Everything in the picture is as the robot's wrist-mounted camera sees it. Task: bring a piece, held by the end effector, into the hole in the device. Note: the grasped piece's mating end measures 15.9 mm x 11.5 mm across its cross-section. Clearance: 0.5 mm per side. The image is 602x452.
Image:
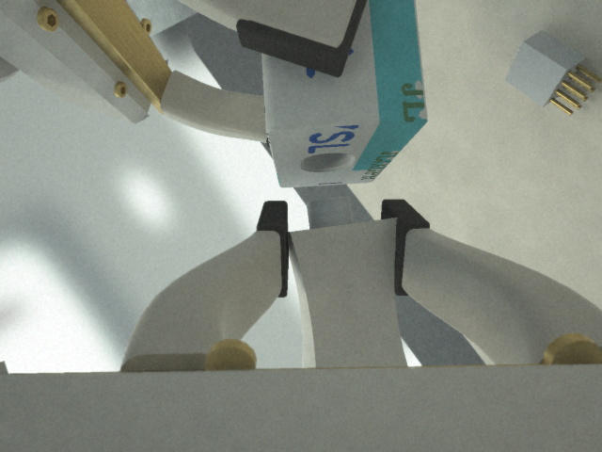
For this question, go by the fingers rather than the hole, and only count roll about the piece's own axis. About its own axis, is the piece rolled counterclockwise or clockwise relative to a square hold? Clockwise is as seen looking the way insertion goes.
Clockwise

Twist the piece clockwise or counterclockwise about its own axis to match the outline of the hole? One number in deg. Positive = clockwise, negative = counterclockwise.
-5

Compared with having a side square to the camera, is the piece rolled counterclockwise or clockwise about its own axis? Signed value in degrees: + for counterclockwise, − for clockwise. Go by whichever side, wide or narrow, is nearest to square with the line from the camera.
-11

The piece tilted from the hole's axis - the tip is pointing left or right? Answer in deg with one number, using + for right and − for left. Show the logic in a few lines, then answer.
Tip at (327, 200)
30 mm back along its center line: (341, 306)
If it were straight, that would be at (335, 308)
The difference has a component of 6.6 px right
At about 3.64 px/mm, that's 6.6 / 3.64 = 1.8 mm
Its back end leans asin(1.8 / 30) = 3° that way, so its tip points left
Final answer: -3

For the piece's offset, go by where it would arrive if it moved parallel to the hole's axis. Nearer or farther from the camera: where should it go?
nearer

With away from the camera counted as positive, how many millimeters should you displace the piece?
-6.7 mm

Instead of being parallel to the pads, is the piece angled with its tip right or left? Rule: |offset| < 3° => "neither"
Left

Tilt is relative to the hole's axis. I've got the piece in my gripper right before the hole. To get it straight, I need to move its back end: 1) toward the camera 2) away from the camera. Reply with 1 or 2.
1

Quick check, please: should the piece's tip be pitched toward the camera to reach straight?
No
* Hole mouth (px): (327, 163)
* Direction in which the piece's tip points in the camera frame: [-0.13, -0.99, 0.01]
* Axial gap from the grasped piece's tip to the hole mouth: 8.6 mm
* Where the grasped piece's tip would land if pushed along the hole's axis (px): (325, 169)
